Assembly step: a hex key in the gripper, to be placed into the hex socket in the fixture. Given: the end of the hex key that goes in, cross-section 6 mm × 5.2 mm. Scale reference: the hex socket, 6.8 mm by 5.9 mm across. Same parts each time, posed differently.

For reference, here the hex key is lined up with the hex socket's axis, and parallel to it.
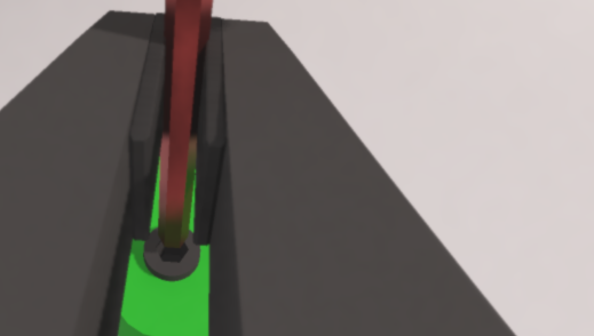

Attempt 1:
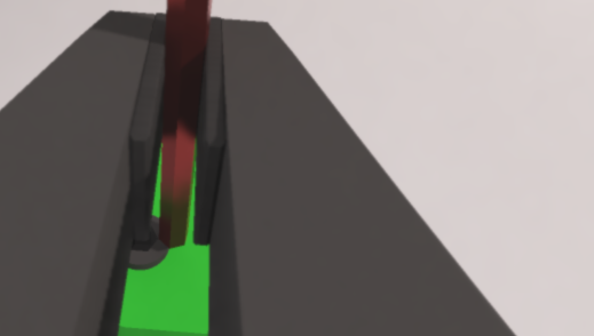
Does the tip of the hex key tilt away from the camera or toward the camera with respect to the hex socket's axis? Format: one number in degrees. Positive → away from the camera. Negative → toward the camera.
0
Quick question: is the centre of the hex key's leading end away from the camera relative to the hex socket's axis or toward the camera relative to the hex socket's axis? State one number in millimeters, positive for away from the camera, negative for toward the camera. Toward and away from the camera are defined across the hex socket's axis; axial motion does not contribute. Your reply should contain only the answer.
-0.9
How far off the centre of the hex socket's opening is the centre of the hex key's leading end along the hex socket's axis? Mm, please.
1.7 mm

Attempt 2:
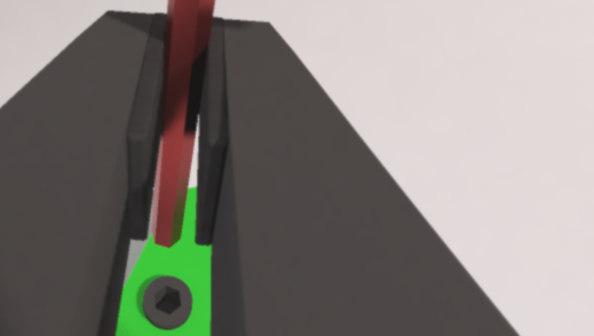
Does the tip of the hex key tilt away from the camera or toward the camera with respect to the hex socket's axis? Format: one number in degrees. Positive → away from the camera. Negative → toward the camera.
0
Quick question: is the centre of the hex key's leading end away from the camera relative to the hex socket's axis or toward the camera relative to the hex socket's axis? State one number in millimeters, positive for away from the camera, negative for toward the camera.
0.2
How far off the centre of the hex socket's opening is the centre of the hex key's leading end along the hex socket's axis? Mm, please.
25.2 mm

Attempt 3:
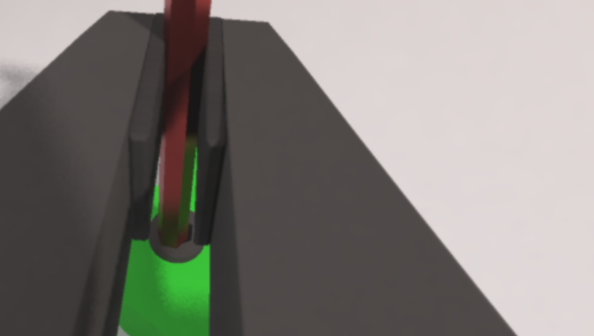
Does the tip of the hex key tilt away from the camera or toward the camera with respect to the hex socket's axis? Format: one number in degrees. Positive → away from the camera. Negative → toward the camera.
-1
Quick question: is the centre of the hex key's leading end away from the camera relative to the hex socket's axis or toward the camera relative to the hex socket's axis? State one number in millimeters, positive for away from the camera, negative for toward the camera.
-1.9
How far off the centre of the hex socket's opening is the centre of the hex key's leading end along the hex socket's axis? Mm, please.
0.8 mm

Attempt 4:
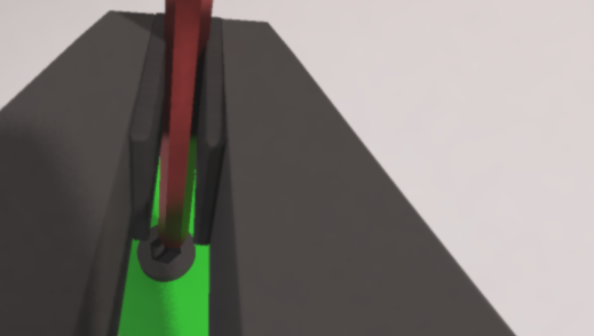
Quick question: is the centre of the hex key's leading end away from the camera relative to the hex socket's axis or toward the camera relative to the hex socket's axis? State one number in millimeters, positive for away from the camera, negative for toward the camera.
0.4
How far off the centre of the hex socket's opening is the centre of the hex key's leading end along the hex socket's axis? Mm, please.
2.4 mm
